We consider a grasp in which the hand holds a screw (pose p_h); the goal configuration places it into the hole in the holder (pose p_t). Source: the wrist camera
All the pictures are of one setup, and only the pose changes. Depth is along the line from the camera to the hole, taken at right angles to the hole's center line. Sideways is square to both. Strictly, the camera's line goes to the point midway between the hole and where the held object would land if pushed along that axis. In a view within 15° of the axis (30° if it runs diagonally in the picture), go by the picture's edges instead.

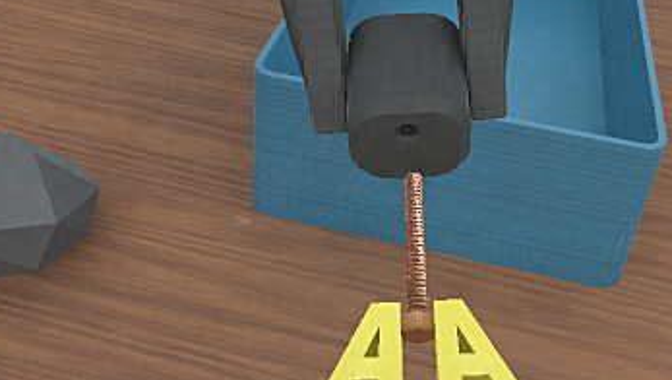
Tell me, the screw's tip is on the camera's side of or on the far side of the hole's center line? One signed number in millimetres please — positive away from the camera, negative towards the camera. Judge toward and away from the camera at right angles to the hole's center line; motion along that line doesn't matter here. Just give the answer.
1.1
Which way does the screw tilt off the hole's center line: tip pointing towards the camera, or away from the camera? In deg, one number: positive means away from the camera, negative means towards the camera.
-2
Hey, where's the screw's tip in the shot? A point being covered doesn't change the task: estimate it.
(413, 177)
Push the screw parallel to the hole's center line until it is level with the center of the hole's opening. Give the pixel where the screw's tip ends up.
(411, 136)
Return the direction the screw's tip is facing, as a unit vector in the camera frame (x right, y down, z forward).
[-0.01, -0.68, 0.73]
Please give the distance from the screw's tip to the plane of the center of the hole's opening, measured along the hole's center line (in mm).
8.5 mm

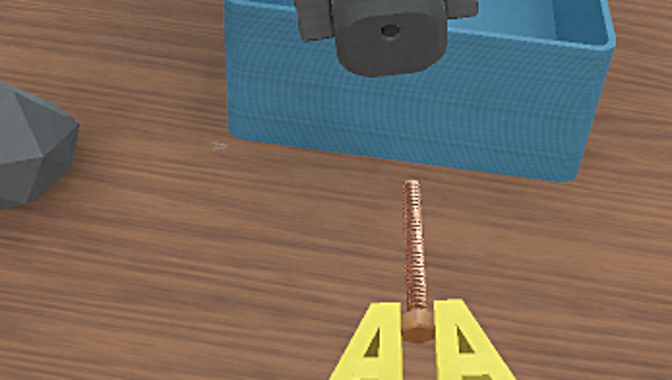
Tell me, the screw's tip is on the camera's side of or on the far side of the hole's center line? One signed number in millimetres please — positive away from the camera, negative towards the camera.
4.9
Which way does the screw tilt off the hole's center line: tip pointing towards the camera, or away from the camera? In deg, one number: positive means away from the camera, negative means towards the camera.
8
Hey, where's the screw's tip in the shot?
(411, 184)
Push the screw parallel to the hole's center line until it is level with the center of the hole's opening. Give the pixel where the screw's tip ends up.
(391, 50)
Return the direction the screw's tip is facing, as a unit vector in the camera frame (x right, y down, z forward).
[-0.02, -0.62, 0.78]
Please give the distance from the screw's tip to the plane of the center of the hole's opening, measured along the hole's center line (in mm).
29.7 mm

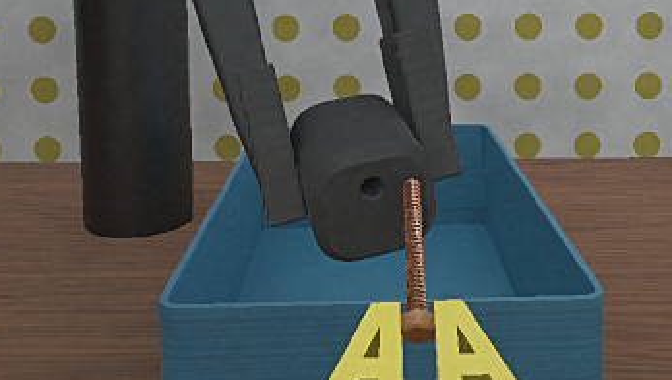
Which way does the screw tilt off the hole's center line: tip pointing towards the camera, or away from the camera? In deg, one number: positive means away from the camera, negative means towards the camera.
-15
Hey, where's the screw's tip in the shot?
(411, 184)
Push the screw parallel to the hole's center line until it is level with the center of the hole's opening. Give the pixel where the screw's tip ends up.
(408, 179)
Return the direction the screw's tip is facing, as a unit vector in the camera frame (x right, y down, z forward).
[-0.02, -0.62, 0.78]
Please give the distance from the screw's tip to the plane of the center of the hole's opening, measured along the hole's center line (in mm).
1.8 mm

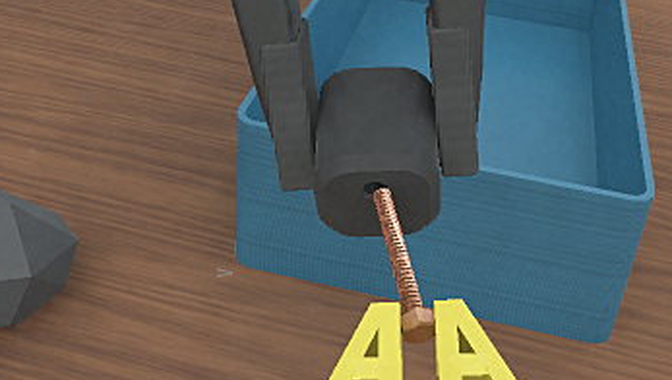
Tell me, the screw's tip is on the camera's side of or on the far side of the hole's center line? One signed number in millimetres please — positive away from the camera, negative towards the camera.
-0.3
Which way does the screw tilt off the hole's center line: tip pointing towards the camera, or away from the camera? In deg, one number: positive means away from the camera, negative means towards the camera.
4
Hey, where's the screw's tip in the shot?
(381, 193)
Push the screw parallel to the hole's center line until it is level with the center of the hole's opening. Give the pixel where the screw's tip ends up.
(381, 190)
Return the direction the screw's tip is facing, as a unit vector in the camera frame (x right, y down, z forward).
[-0.21, -0.56, 0.80]
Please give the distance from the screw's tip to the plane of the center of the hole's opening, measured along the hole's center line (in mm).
0.7 mm

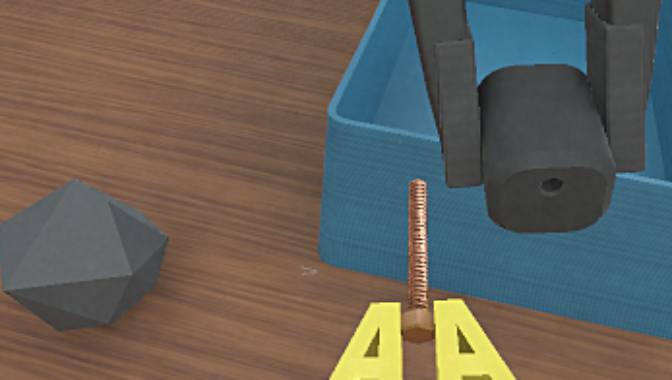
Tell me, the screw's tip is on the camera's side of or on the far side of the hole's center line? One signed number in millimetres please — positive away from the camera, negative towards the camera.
-5.0
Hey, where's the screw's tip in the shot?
(417, 184)
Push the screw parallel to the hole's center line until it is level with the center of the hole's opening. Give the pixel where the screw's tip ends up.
(417, 183)
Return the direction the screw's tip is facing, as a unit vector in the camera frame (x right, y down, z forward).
[0.02, -0.62, 0.78]
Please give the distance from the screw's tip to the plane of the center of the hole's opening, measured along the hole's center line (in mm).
0.2 mm

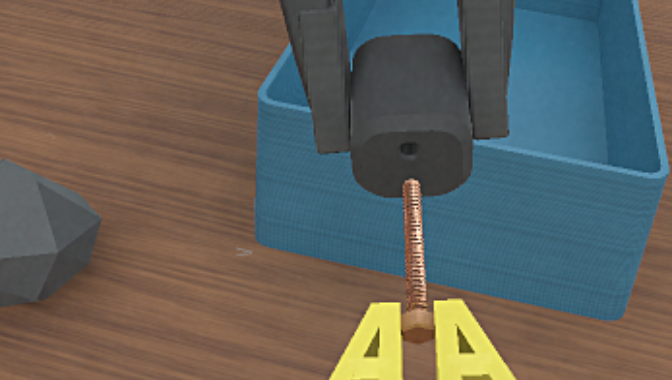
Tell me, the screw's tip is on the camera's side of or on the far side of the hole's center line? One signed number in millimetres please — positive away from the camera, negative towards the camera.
0.0
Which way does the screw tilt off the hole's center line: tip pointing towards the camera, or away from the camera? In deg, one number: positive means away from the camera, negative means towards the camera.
0
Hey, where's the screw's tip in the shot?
(411, 184)
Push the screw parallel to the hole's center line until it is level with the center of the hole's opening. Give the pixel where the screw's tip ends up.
(409, 151)
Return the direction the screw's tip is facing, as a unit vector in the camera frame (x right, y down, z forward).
[-0.02, -0.62, 0.78]
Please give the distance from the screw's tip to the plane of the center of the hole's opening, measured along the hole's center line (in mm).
7.3 mm

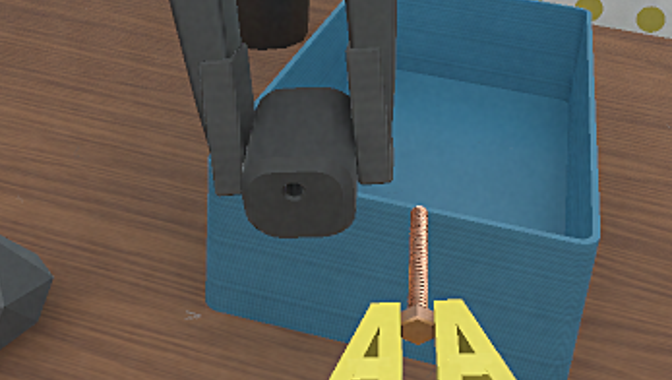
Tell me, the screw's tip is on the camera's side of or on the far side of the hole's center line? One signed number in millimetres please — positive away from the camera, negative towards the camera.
-9.2
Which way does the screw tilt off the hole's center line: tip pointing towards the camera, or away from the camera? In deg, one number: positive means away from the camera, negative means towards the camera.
9
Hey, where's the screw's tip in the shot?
(419, 212)
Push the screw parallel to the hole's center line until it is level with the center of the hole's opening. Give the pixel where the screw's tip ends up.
(417, 161)
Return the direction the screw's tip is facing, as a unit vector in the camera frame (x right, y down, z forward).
[0.04, -0.40, 0.92]
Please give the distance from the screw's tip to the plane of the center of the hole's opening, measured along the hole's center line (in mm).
12.3 mm

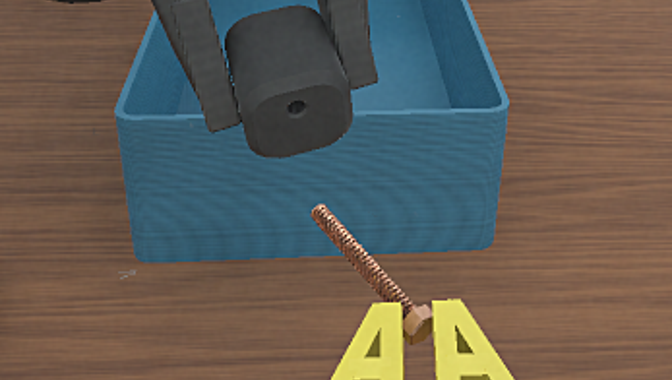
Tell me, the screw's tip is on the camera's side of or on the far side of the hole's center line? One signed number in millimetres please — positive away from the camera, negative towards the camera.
-4.7
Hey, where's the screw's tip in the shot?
(317, 210)
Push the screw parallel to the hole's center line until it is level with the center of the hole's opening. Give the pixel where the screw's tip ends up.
(282, 95)
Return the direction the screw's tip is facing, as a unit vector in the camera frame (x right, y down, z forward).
[-0.62, -0.48, 0.62]
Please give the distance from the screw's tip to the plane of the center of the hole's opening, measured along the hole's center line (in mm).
27.7 mm
